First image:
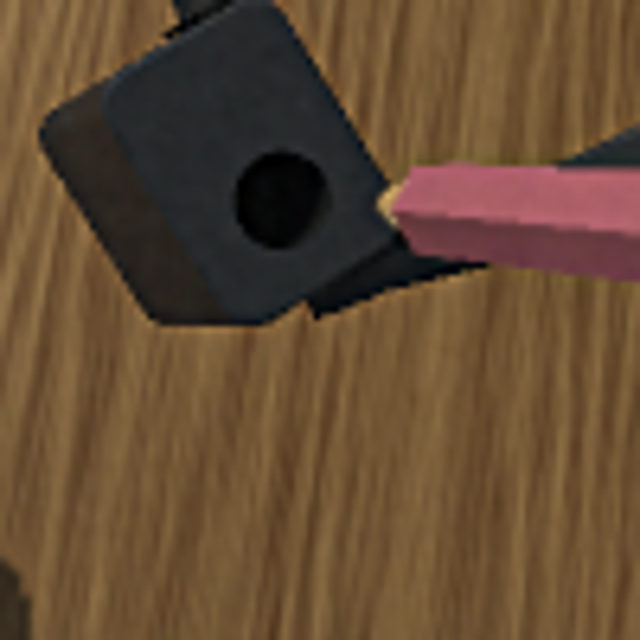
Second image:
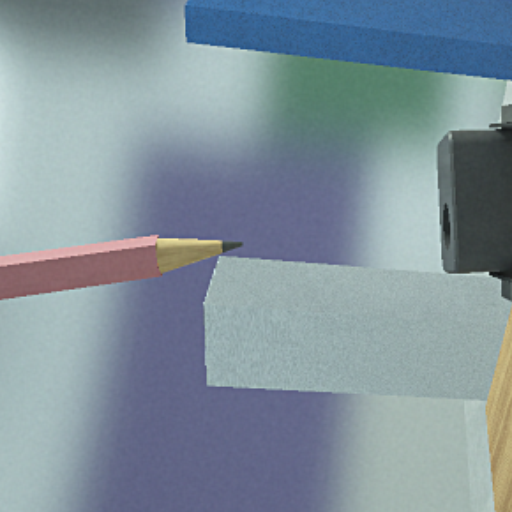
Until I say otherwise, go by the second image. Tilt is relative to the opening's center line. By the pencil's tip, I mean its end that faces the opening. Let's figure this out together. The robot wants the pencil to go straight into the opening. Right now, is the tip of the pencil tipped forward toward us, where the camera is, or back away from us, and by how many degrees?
Back away from us, 2 degrees.
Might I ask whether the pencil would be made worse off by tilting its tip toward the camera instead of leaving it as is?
No
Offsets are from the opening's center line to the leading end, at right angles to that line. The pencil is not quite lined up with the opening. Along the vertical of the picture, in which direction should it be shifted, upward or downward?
Upward
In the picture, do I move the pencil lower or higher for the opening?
Move it higher in the picture.
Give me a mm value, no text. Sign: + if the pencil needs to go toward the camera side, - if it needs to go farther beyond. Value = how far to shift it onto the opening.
1.3
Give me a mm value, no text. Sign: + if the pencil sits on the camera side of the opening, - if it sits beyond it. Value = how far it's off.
-1.3
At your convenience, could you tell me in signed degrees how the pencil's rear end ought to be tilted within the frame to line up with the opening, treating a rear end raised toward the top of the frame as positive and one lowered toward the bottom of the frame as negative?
+5°
